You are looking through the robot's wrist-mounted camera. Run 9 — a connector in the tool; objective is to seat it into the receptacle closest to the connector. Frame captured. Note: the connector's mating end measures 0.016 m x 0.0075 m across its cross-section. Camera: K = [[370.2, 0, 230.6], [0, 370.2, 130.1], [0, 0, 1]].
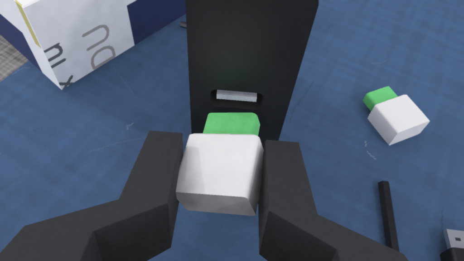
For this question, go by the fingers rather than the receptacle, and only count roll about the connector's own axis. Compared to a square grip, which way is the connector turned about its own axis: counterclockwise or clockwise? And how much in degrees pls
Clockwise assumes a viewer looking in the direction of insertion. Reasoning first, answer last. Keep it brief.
Across its tip, its midline runs from (210, 119) to (258, 119)
Square in the fingers, that would run from (209, 114) to (259, 124)
So it's rolled about 18° counterclockwise
So: Counterclockwise, 18 degrees

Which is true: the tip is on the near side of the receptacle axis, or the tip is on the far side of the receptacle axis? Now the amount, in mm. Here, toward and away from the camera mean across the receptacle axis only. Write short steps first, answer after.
Tip at (234, 119), receptacle at (236, 99)
Gap along the axis ≈ 6.3 mm
Pushed straight in, it lands at (235, 103)
Its miss has a component of 4.0 px to the far side
Scale that way ≈ 2.0 px/mm
Offset = 4.0 / 2.0 = 2.0 mm
So: Far side, 2.0 mm

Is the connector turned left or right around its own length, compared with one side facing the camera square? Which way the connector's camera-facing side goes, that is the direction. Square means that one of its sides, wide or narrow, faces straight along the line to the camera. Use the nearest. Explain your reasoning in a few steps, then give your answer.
Across its tip, its midline runs from (210, 119) to (258, 119)
Square to the camera, that would run from (209, 113) to (258, 125)
So it's rolled about 22° left
So: Left

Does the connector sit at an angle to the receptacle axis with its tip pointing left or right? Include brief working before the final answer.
Tip at (234, 119)
20 mm back along its center line: (220, 175)
If it were straight, that would be at (230, 175)
The difference has a component of 9.5 px left
At about 3.53 px/mm, that's 9.5 / 3.53 = 2.7 mm
Its rear end leans asin(2.7 / 20) = 8° that way, so its tip points right
So: Right

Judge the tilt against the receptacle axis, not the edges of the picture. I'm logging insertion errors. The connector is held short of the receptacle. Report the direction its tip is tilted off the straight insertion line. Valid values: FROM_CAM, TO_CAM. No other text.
TO_CAM

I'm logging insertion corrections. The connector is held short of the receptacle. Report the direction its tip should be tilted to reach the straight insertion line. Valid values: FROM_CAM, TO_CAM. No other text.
FROM_CAM

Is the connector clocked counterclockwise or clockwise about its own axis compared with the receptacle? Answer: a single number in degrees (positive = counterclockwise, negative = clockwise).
18

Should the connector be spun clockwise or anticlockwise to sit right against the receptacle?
clockwise

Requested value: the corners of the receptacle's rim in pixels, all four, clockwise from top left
(210, 89), (264, 93), (261, 110), (209, 105)

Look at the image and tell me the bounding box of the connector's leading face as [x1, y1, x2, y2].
[206, 111, 261, 126]

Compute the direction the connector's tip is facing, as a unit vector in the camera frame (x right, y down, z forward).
[0.19, -0.82, 0.54]
